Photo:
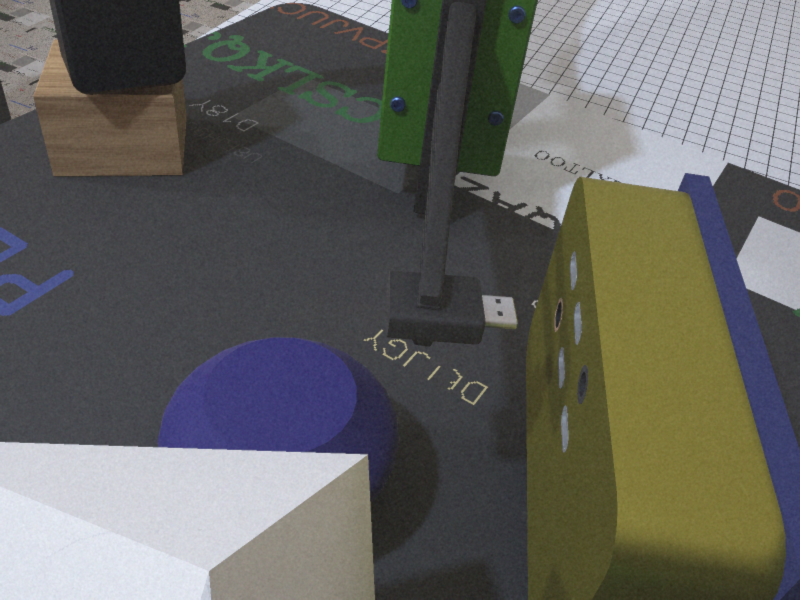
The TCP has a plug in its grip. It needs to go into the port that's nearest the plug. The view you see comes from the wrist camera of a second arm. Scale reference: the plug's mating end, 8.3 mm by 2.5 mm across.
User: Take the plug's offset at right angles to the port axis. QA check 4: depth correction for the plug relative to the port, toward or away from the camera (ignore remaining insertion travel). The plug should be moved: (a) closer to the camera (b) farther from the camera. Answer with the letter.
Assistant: a

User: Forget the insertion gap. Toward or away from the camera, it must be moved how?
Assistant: Toward the camera

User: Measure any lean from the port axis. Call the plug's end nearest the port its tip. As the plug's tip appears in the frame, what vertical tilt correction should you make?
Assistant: Tip tilted down

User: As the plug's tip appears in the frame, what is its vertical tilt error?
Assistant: Tip tilted up

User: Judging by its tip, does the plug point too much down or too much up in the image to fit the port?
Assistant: up

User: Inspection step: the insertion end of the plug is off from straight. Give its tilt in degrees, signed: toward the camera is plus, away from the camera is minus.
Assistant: -6°

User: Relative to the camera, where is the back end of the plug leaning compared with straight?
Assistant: Toward the camera

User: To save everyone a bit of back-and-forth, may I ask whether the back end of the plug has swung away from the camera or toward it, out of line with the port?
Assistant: Toward
